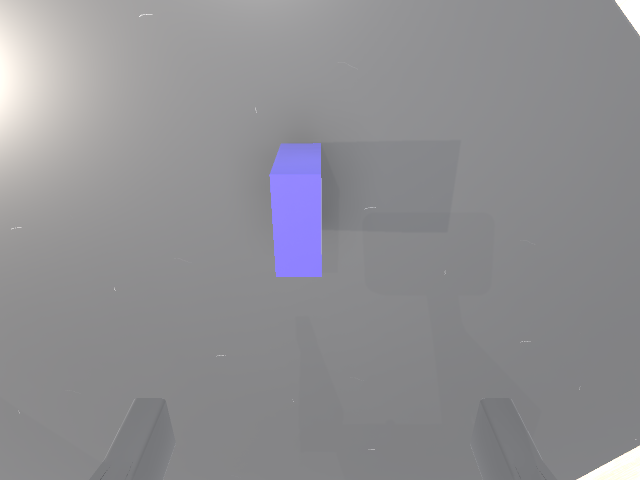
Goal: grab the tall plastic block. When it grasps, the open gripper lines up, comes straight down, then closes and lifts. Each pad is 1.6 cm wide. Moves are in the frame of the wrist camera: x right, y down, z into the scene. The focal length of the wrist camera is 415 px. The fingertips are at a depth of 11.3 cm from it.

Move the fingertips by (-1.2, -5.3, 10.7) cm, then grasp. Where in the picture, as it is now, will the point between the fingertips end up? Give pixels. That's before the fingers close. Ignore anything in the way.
(298, 232)

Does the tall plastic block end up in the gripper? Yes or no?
No

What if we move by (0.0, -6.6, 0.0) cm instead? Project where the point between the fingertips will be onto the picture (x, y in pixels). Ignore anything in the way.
(322, 177)

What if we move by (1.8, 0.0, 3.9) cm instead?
(372, 375)

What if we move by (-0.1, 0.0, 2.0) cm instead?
(318, 393)

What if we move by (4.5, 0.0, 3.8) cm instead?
(446, 375)

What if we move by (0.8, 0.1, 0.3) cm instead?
(350, 421)

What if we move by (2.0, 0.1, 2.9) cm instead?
(381, 385)

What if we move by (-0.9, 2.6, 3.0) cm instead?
(296, 460)

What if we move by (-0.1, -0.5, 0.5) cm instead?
(319, 395)
